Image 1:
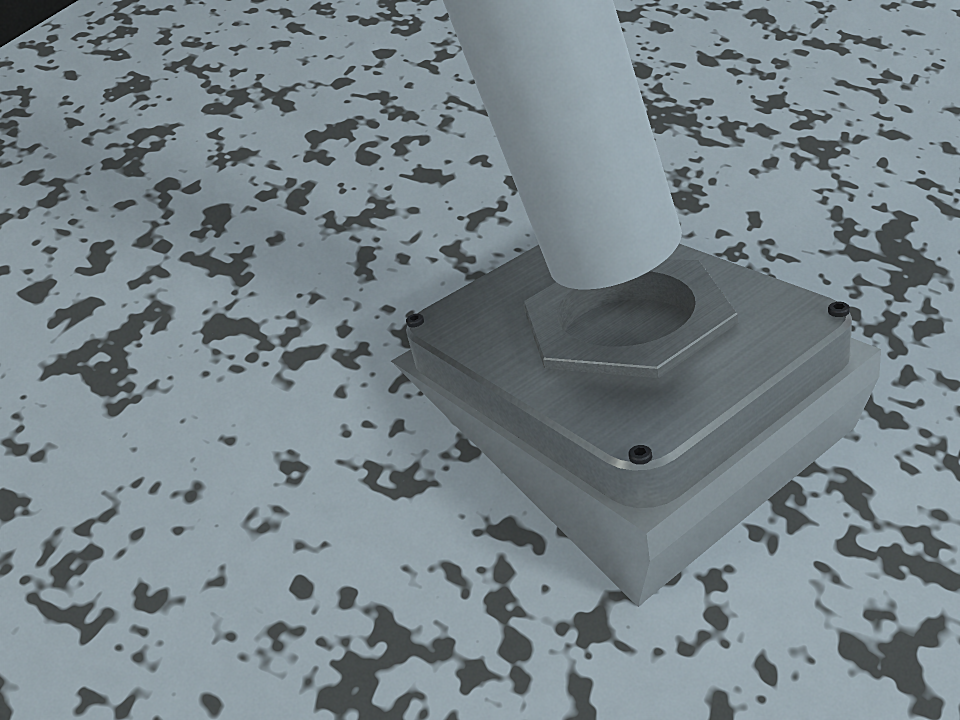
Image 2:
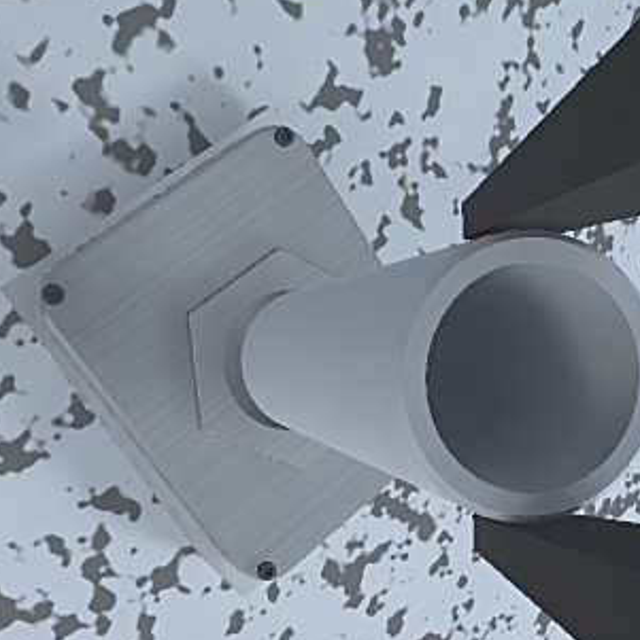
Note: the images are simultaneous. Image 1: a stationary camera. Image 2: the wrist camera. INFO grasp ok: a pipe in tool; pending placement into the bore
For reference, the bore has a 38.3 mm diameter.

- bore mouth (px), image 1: (625, 306)
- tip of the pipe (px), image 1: (614, 249)
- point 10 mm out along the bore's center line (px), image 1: (621, 275)
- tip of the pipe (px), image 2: (313, 360)
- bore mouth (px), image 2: (291, 360)
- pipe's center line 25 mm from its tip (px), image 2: (335, 362)
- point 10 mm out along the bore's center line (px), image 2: (305, 361)
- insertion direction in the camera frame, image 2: [-0.46, -0.09, 0.88]
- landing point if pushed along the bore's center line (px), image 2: (287, 358)
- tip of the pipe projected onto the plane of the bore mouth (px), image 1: (621, 305)
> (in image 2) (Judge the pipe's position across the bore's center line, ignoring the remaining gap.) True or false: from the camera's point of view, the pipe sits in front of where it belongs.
True
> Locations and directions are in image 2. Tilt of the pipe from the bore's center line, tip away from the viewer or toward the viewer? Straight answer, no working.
away
